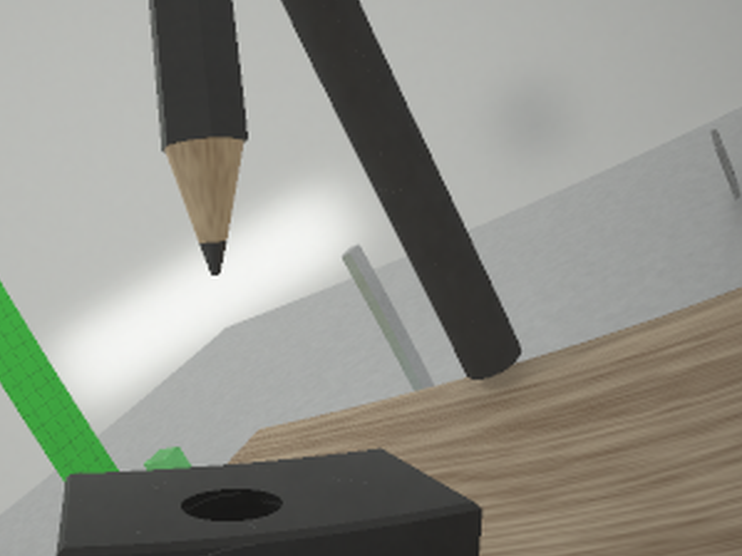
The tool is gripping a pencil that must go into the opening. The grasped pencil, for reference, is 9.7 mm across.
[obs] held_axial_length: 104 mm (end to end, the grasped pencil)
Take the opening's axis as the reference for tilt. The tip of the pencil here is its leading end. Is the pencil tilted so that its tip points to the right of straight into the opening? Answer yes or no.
yes
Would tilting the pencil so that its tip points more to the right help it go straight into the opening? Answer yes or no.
no
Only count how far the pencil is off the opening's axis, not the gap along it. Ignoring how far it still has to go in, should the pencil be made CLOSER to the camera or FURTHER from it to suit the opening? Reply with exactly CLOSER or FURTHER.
CLOSER
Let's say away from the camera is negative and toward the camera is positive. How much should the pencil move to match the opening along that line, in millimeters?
+3.9 mm
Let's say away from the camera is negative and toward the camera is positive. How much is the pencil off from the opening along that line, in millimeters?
-3.9 mm
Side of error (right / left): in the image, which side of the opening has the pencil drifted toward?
Left
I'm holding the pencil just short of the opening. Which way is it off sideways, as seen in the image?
Left.
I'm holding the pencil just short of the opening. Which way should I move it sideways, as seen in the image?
Right.
